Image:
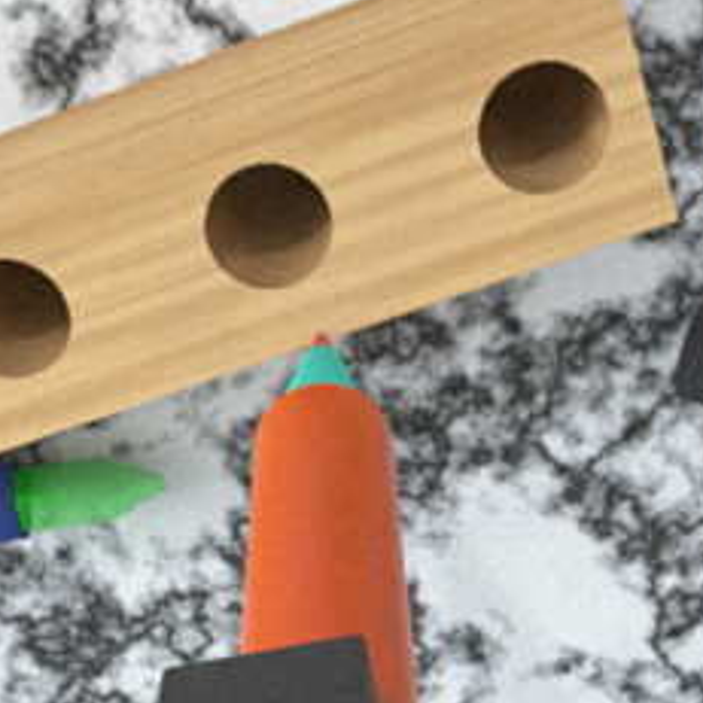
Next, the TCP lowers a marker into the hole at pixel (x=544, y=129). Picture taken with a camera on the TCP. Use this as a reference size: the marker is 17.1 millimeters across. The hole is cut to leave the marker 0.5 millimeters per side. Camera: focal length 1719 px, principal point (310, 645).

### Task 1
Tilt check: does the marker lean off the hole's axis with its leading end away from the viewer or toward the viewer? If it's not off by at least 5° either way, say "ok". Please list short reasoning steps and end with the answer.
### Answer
If it were straight, the marker would be seen about 20° from end-on
It's seen about 20° from end-on
Its tail end leans 20 - 20 = 0°
Answer: ok
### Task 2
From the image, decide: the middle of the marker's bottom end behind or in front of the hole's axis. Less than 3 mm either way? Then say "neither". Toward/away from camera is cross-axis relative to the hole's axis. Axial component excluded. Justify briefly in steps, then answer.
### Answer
Leading end at (321, 337), hole at (544, 129)
Gap along the axis ≈ 1.6 mm
Pushed straight in, it lands at (321, 333)
Its miss has a component of 152.7 px away from the viewer
Scale that way ≈ 6.97 px/mm
Offset = 152.7 / 6.97 = 21.9 mm
Answer: Behind
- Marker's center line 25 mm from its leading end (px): (322, 405)
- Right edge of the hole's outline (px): (610, 114)
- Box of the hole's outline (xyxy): [478, 60, 610, 195]
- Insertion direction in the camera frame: [0.00, -0.51, 0.86]
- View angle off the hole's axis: 16°
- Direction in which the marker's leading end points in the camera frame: [0.00, -0.51, 0.86]
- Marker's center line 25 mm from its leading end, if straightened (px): (322, 405)
